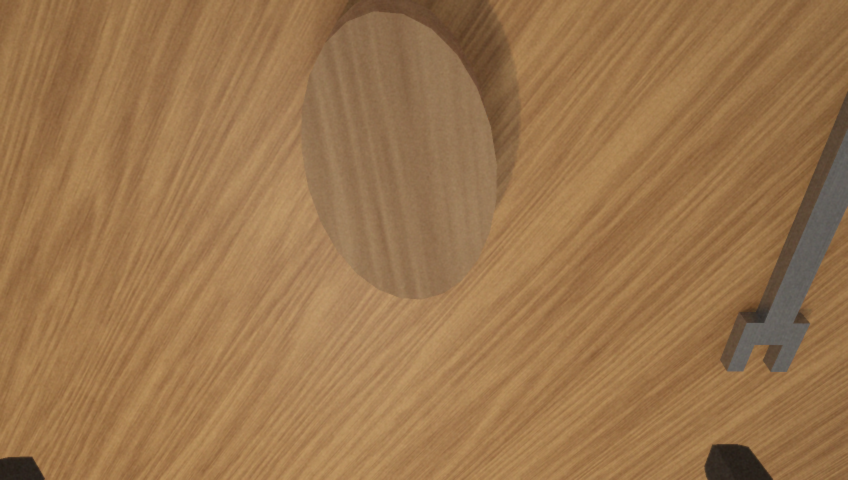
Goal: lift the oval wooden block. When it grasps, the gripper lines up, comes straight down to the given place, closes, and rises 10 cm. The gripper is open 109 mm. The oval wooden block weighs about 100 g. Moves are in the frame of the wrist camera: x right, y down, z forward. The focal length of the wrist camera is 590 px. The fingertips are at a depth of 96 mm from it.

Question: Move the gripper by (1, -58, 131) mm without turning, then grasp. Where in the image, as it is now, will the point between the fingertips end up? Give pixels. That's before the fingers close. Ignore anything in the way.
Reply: (404, 181)

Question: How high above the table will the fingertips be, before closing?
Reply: 16 mm

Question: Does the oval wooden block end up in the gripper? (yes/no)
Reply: yes
